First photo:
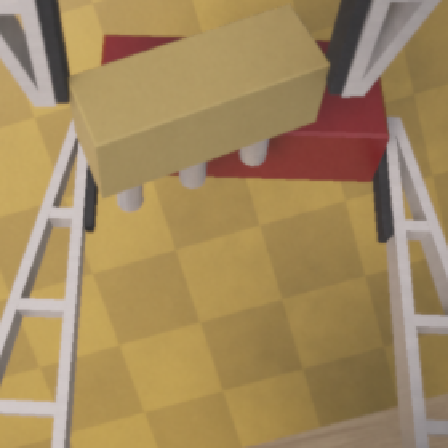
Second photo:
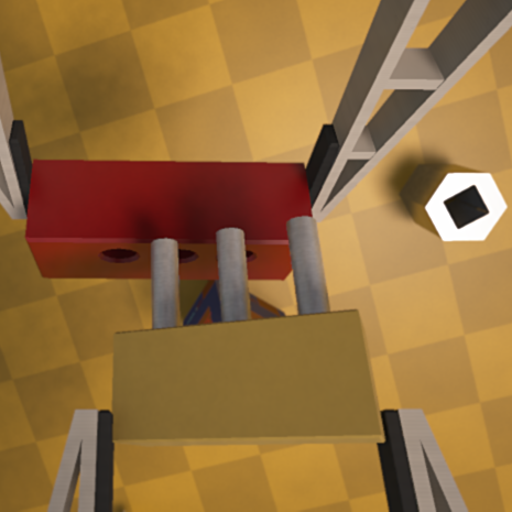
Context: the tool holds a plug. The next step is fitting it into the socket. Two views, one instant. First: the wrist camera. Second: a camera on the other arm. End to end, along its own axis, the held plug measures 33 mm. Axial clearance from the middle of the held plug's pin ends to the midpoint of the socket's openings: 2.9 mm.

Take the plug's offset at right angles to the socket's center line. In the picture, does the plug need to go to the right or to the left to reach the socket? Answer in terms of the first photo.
It needs to go to the right.
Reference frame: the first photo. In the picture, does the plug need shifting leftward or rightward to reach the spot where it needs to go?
It needs shifting rightward.
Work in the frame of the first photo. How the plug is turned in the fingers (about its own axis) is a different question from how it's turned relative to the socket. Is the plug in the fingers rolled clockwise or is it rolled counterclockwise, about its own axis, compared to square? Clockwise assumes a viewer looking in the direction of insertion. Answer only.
Counterclockwise
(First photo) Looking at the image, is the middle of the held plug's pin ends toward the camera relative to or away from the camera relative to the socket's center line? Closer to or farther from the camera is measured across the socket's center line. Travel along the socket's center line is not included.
Toward
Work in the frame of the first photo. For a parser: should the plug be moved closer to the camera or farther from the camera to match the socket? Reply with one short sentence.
It should be moved farther from the camera.
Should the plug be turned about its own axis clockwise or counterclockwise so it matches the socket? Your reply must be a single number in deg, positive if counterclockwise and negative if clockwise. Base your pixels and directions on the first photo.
-25
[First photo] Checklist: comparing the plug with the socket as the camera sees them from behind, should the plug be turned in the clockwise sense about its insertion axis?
Yes
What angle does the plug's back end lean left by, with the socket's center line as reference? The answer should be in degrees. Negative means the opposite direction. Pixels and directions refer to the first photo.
0
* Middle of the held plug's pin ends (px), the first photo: [192, 177]
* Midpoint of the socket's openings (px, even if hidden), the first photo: [230, 97]
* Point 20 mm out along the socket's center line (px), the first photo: [238, 33]
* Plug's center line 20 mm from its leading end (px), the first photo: [196, 116]
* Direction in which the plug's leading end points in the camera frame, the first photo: [0.02, 0.58, 0.81]
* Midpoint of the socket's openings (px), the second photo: [177, 256]
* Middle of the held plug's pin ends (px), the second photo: [229, 233]
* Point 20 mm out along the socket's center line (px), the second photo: [180, 357]
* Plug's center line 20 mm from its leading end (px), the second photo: [239, 353]
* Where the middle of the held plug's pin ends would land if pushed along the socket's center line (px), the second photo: [228, 217]
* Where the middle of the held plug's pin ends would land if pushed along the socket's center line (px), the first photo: [192, 184]
